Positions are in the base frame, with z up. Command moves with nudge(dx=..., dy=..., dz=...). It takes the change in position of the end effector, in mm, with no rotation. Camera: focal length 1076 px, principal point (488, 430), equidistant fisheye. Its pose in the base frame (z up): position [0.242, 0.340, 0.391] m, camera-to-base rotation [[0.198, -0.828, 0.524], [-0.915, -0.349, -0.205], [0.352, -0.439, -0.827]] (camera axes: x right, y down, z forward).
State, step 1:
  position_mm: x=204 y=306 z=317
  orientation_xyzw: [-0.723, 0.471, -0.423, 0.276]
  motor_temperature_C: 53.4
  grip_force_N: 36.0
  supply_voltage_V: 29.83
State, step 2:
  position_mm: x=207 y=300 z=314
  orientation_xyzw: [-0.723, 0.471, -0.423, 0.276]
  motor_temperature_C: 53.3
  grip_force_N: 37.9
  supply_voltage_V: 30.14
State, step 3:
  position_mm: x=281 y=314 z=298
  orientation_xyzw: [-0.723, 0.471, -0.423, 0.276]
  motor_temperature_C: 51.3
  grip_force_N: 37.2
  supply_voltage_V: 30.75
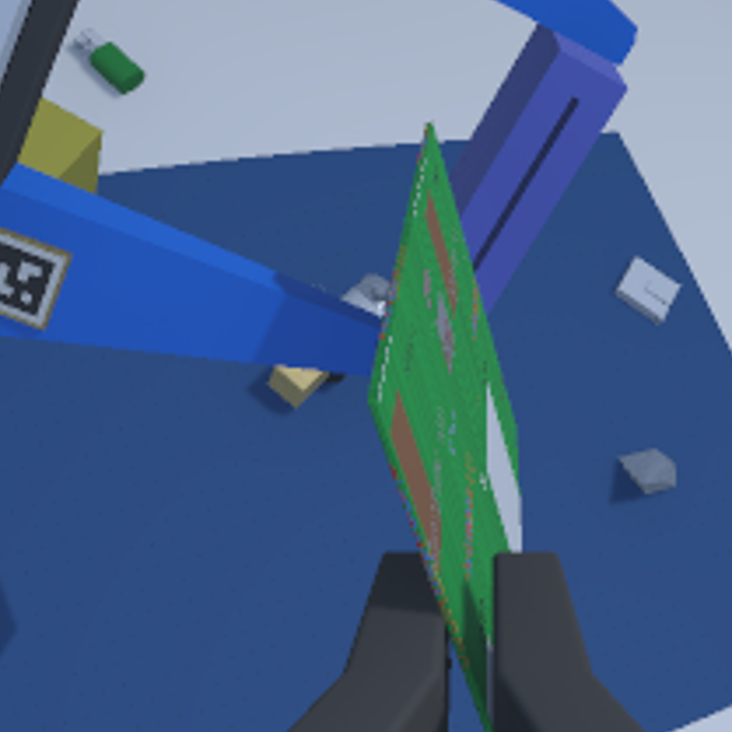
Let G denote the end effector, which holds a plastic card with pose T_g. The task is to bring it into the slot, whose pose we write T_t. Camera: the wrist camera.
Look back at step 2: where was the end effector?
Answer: x=207 y=300 z=314
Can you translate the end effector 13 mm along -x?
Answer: nudge(dx=-13, dy=0, dz=0)
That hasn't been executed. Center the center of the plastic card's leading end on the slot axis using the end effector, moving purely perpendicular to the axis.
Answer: nudge(dx=2, dy=-1, dz=4)
